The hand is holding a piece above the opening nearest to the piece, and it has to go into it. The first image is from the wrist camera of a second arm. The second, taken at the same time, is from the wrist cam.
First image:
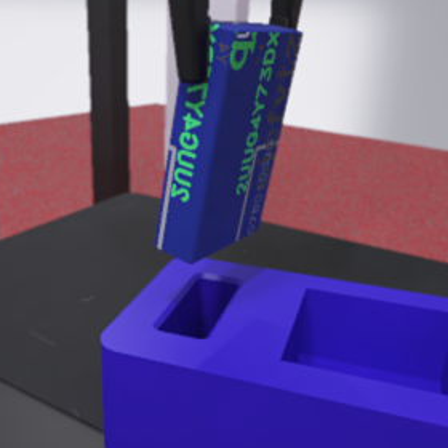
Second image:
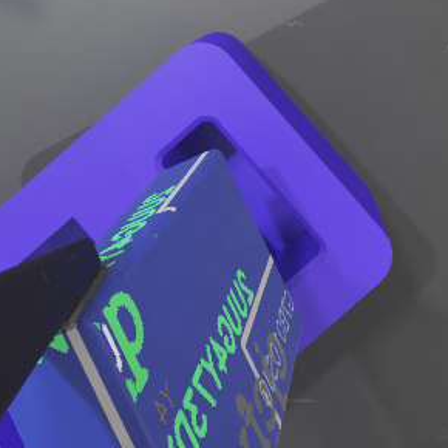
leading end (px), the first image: (209, 237)
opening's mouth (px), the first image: (201, 302)
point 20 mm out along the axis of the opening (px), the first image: (203, 260)
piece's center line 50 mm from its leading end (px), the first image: (231, 122)
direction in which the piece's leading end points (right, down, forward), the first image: [-0.16, 0.90, 0.41]
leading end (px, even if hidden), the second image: (229, 250)
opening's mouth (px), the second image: (240, 207)
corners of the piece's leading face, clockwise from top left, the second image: (157, 175), (218, 148), (302, 325), (241, 349)
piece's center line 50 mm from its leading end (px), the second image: (178, 358)
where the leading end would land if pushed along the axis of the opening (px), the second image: (238, 214)
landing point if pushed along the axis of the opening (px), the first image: (206, 301)

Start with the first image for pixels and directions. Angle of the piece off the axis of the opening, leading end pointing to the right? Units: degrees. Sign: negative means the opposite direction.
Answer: -8

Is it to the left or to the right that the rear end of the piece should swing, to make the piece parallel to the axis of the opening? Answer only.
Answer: left

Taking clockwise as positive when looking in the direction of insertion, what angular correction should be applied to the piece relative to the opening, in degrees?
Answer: -16°

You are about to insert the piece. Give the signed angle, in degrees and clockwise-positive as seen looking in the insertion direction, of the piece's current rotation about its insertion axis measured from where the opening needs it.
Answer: +16°

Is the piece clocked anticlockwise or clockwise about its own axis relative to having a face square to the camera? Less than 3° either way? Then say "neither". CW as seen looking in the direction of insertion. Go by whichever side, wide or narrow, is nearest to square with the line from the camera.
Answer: clockwise

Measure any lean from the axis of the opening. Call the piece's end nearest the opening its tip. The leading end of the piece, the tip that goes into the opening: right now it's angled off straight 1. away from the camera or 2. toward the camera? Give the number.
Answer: 1
